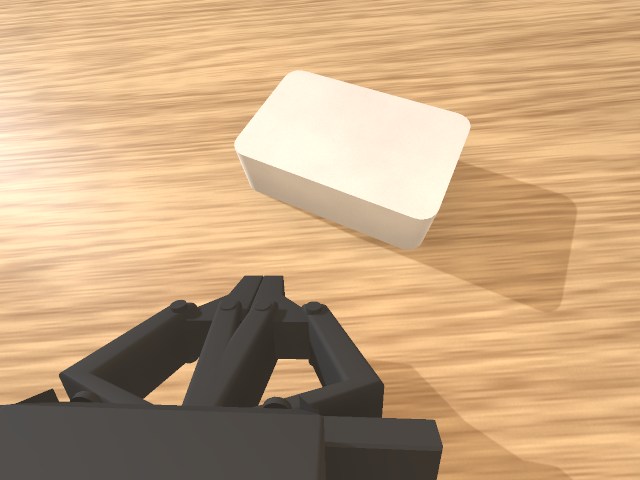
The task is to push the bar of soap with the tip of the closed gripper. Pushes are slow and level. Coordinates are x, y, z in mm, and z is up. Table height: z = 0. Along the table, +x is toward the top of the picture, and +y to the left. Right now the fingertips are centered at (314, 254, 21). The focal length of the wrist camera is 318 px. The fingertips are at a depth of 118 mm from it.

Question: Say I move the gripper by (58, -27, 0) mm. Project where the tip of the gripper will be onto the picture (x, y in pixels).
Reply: (333, 166)

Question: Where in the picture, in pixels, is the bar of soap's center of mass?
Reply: (350, 154)

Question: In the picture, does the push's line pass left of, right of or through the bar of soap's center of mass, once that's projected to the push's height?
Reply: Through it

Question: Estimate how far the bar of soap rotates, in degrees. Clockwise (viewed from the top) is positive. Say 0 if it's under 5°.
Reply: 0
